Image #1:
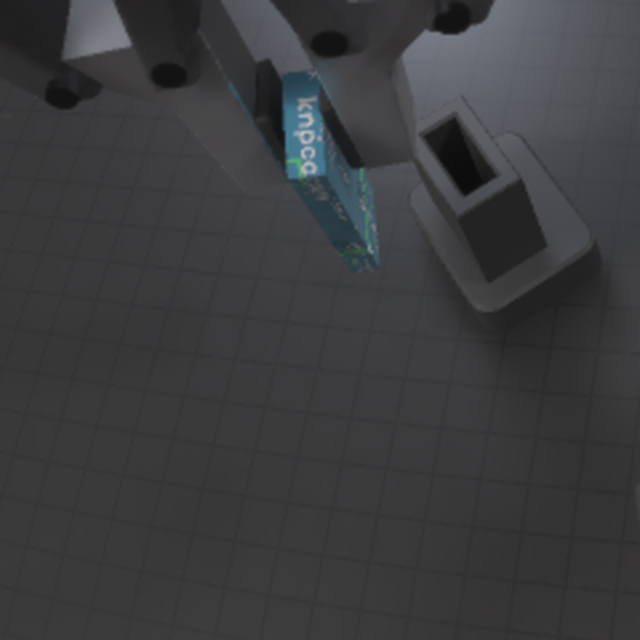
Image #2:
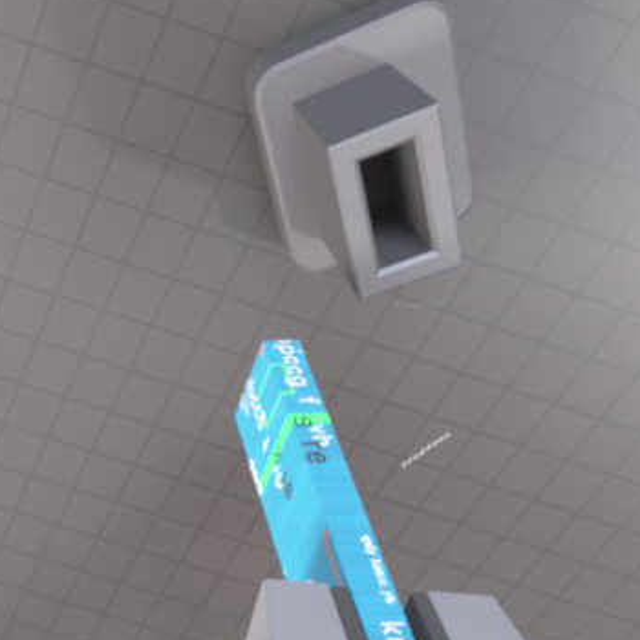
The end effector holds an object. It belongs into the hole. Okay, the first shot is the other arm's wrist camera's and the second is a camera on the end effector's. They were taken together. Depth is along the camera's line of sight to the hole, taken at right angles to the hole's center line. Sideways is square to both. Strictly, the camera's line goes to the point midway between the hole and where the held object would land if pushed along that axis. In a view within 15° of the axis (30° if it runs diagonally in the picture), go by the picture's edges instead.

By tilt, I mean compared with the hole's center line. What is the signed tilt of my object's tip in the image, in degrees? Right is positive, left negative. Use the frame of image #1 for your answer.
-2.0°

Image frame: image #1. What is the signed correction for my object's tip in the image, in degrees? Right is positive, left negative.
2.0°

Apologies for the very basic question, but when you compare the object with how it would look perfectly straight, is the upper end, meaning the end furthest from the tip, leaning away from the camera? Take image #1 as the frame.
No

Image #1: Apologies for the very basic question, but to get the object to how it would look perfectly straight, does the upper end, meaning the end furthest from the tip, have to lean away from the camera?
Yes

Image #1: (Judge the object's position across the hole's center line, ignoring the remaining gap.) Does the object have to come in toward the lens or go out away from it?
out

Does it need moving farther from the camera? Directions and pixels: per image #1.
Yes.

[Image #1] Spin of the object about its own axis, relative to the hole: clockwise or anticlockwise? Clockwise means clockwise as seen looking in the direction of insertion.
clockwise

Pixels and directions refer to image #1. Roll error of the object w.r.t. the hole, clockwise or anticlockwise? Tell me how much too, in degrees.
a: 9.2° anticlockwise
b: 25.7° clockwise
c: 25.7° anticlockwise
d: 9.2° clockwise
b
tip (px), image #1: [361, 230]
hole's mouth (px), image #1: [458, 154]
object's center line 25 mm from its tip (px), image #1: [341, 192]
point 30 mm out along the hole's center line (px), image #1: [419, 61]
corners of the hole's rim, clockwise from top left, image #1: [422, 134], [454, 114], [496, 174], [463, 194]
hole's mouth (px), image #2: [397, 208]
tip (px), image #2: [265, 379]
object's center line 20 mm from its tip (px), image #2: [300, 481]
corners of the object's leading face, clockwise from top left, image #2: [262, 341], [298, 340], [268, 415], [235, 416]
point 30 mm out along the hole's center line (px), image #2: [463, 286]
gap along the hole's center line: 13.5 mm
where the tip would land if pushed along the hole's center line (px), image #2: [251, 341]
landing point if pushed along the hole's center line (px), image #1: [383, 265]

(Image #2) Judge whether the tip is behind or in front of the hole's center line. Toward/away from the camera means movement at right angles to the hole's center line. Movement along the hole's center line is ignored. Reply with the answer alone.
behind

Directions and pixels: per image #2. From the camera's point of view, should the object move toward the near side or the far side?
Toward the near side.
